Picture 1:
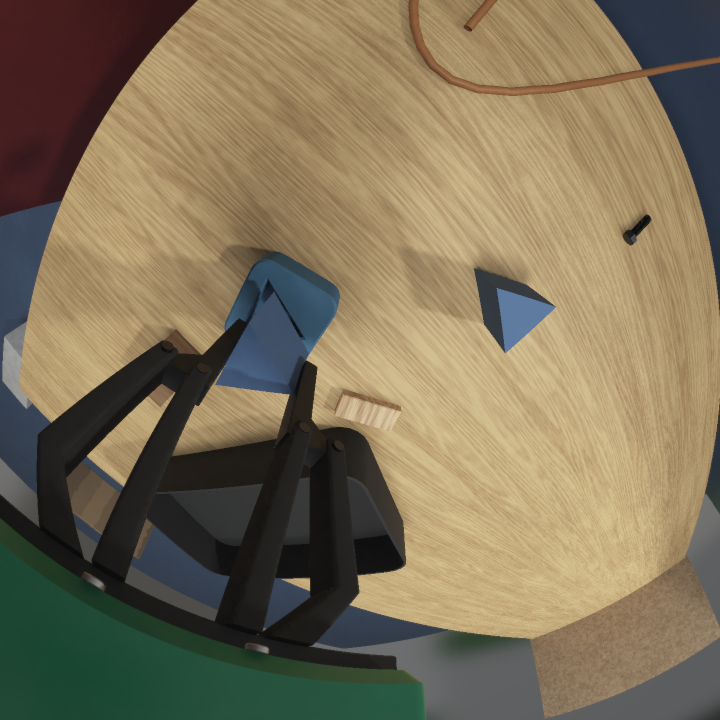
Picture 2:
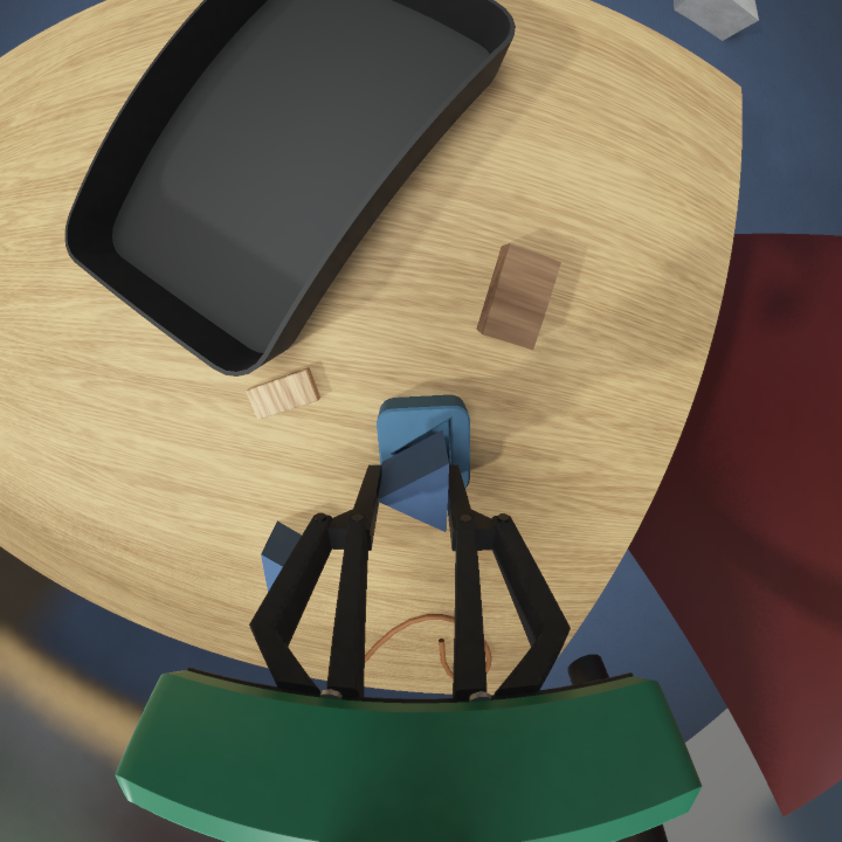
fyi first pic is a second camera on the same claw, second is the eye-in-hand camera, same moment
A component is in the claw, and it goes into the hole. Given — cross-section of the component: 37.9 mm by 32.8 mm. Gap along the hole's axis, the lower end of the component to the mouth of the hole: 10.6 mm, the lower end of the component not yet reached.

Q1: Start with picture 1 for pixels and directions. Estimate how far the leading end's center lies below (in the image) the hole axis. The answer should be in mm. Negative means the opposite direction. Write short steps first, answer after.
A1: Leading end at (274, 331), hole at (269, 318)
Gap along the axis ≈ 10.6 mm
Pushed straight in, it lands at (279, 322)
Its miss has a component of 4.5 px toward the bottom of the picture
Scale that way ≈ 1.66 px/mm
Offset = 4.5 / 1.66 = 2.7 mm
Final answer: 2.7
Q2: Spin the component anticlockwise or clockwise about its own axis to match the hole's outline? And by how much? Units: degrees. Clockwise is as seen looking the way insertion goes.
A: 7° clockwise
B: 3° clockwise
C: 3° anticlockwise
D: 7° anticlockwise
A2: C
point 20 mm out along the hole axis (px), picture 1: (258, 334)
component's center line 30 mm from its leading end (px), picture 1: (257, 359)
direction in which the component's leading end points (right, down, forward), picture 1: [0.03, -0.48, 0.88]
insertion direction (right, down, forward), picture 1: [0.03, -0.48, 0.88]
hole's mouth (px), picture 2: (432, 451)
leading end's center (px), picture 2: (421, 461)
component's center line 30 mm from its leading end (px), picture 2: (423, 490)
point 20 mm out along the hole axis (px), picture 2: (433, 468)
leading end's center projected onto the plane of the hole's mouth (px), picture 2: (421, 453)
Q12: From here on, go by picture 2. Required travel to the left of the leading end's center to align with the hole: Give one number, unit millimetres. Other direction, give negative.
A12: -6.1
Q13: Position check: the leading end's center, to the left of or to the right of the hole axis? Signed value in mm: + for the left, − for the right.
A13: 6.1
